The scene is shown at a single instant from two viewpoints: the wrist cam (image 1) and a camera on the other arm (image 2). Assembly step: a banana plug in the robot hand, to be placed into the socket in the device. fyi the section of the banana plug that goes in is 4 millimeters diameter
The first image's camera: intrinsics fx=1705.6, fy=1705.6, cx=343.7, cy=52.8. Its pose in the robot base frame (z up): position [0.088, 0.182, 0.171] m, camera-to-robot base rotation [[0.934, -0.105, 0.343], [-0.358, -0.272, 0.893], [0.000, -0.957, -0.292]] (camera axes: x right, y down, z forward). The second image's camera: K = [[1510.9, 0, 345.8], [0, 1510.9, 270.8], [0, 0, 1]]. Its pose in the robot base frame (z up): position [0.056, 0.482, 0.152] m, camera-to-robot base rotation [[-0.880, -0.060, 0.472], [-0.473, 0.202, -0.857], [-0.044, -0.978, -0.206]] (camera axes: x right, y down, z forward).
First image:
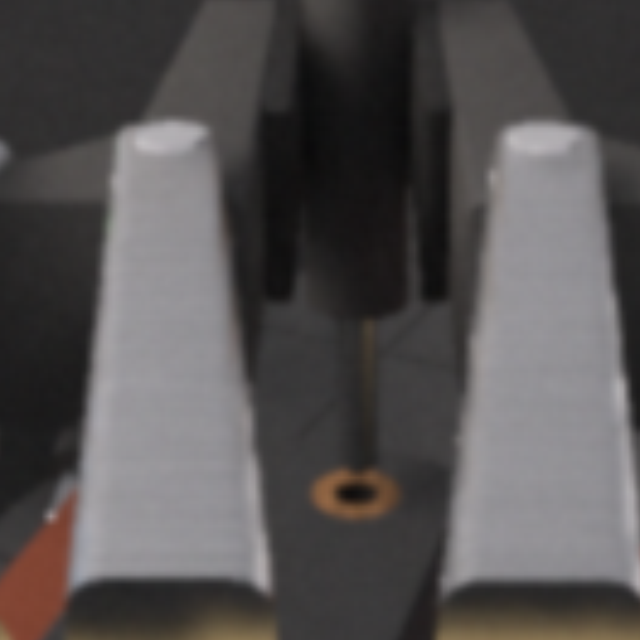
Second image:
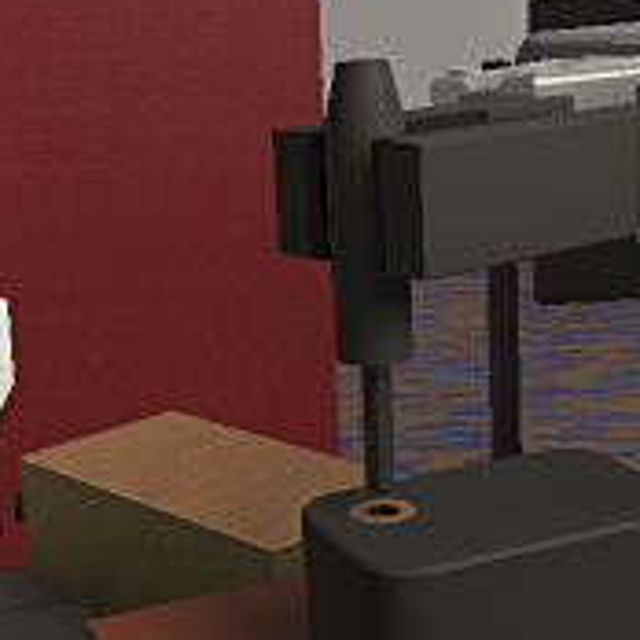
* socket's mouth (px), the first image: (356, 493)
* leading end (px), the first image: (356, 467)
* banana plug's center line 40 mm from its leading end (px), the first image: (357, 76)
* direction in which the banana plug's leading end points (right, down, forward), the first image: [0.00, 0.96, 0.29]
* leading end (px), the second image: (380, 490)
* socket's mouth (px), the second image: (382, 510)
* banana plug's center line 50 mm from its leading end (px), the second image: (363, 103)
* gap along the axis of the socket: 2.8 mm
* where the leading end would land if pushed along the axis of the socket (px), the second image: (381, 511)
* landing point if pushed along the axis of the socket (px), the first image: (356, 492)
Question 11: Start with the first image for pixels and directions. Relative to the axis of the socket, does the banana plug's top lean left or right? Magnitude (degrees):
0°
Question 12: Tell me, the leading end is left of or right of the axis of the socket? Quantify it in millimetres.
right, 0.1 mm
